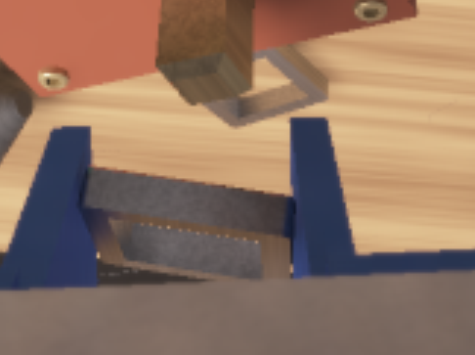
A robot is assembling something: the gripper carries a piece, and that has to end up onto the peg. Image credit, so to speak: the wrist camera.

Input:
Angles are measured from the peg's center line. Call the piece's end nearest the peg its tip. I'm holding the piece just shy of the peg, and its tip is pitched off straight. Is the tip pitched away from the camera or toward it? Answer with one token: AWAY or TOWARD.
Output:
TOWARD
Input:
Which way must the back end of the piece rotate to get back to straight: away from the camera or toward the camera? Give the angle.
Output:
Toward the camera, 9°
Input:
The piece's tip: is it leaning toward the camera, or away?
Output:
toward
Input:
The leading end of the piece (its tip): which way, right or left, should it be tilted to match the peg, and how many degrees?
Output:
Left, 8°
